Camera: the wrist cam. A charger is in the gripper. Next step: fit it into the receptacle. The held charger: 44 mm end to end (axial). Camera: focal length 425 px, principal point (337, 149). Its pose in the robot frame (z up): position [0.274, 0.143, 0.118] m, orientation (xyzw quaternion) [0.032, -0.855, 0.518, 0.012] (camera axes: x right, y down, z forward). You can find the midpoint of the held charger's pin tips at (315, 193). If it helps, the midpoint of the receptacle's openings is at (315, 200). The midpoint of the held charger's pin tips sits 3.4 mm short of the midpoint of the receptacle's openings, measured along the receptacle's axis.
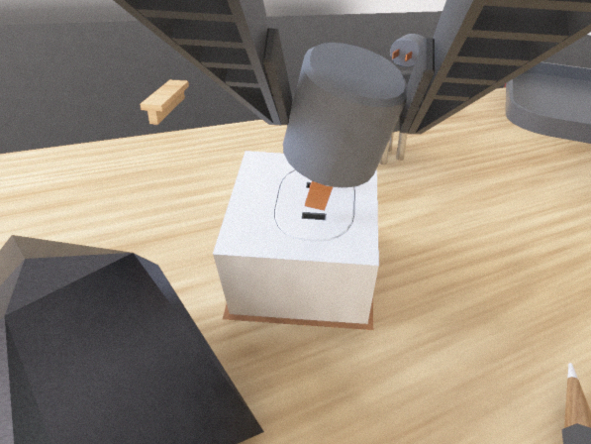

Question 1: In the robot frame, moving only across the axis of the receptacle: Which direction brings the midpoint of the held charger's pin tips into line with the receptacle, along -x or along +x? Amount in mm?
0 mm
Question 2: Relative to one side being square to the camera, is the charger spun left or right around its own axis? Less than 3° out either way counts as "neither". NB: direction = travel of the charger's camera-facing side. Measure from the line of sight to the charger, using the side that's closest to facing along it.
right
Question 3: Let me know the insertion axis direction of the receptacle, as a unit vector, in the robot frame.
[0.00, -0.26, -0.97]
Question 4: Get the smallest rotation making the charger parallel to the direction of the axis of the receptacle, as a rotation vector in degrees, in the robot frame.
[-7, 13, -3]
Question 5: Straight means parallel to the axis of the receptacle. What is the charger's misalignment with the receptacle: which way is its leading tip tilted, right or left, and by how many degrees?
Left, 13.5 degrees
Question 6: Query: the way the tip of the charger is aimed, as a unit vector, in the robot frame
[0.22, -0.14, -0.96]
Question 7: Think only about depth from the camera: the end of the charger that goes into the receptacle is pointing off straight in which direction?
Toward the camera
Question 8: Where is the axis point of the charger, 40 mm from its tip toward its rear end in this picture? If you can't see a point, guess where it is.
(353, 83)
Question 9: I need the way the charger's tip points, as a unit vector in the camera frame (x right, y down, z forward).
[-0.27, 0.77, 0.57]
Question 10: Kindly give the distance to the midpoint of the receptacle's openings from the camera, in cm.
13.6 cm
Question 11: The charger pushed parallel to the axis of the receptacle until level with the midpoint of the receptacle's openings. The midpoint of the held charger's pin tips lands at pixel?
(315, 200)
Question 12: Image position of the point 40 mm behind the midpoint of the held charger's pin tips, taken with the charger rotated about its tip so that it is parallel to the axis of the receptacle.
(316, 86)
